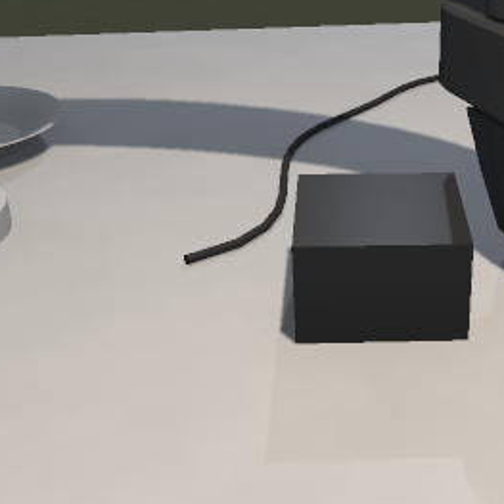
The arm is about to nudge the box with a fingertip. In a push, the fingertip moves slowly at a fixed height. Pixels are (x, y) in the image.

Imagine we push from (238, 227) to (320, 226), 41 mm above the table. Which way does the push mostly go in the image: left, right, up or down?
right

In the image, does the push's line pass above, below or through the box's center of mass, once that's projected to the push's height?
Through it

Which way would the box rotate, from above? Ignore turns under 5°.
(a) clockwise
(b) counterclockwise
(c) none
c
